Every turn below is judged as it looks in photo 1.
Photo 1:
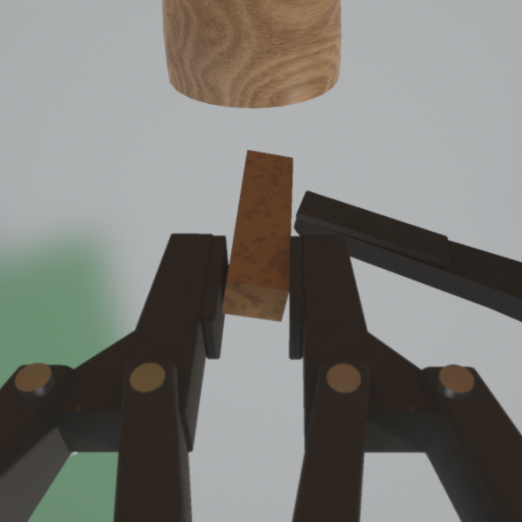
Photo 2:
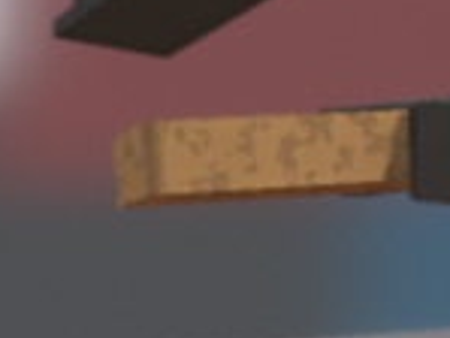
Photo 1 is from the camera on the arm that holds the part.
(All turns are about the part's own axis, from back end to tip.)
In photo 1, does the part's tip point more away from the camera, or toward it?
Away
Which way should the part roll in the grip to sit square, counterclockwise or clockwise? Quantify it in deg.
10° counterclockwise
